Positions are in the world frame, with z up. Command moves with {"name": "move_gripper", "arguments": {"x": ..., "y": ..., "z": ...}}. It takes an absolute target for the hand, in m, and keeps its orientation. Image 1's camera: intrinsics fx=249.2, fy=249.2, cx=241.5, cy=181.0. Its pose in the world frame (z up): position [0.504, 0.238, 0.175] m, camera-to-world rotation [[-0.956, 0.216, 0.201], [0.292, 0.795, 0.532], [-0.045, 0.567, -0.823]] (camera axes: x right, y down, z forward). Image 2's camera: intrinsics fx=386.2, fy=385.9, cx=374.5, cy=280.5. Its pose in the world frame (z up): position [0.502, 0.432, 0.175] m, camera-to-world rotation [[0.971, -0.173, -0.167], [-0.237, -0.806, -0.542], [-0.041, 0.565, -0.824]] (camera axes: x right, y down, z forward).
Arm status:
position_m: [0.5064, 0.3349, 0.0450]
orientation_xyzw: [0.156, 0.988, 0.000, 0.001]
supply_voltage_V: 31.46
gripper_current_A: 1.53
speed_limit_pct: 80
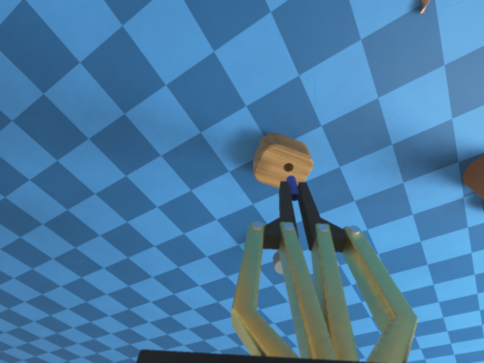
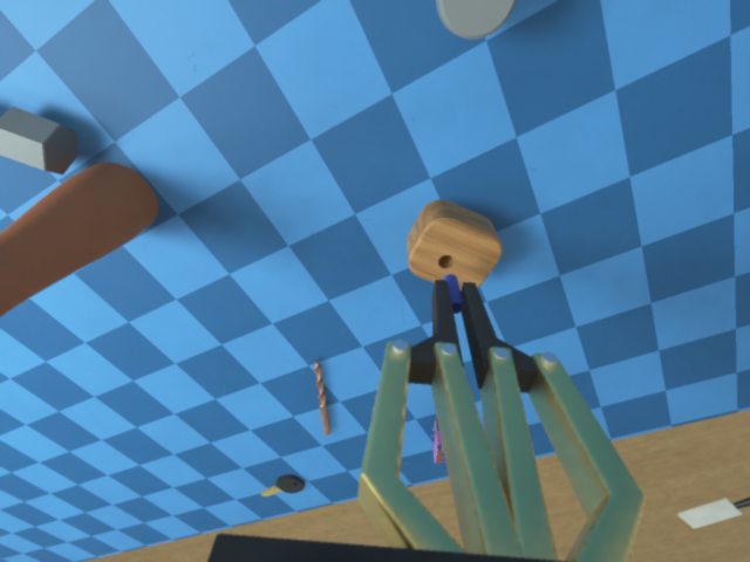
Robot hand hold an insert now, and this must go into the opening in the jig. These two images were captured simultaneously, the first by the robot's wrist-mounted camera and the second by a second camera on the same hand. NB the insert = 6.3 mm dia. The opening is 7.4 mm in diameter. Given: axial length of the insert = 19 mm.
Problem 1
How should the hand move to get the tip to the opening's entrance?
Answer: {"name": "move_gripper", "arguments": {"x": 0.5064, "y": 0.3348, "z": 0.0298}}
